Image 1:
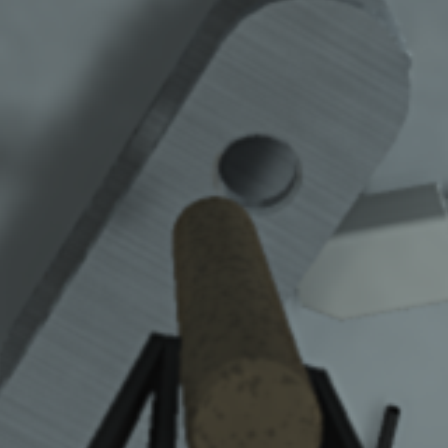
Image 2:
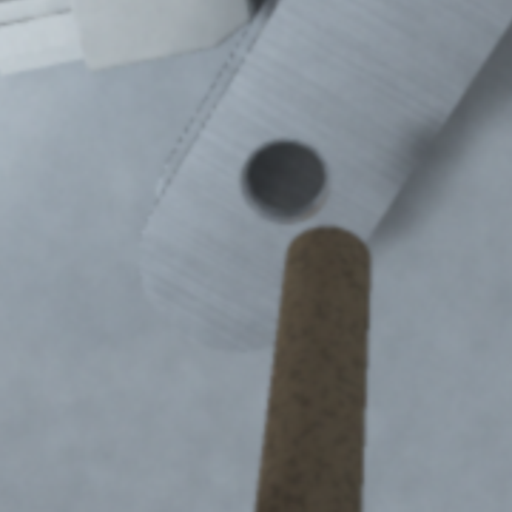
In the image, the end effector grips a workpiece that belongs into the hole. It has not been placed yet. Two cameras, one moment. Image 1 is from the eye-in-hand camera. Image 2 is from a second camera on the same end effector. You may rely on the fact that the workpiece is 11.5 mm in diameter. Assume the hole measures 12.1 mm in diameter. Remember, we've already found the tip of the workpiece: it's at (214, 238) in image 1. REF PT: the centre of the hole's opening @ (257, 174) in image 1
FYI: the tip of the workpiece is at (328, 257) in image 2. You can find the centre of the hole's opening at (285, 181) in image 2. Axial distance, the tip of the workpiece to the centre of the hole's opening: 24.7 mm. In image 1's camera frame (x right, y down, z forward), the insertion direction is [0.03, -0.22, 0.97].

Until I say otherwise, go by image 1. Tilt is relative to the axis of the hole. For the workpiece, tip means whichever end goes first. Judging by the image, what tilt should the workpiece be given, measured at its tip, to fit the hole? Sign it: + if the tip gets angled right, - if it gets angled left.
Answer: 3°
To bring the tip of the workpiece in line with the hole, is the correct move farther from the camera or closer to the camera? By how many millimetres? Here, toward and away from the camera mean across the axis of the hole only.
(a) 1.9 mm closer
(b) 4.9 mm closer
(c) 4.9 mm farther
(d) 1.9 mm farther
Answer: d
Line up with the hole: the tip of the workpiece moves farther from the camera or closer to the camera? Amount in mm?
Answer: farther, 1.9 mm
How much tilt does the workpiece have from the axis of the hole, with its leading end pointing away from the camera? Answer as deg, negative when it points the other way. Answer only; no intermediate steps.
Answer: +15
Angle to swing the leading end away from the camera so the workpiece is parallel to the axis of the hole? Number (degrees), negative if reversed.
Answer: -15
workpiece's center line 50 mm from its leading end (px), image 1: (235, 344)
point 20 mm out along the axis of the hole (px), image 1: (259, 234)
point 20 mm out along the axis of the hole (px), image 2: (282, 231)
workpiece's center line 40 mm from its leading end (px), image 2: (310, 479)
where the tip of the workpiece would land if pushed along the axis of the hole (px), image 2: (327, 193)
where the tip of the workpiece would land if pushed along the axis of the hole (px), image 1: (215, 162)
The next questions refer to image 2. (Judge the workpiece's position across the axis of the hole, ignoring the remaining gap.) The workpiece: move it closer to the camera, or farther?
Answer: Closer
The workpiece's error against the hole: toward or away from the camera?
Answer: Away
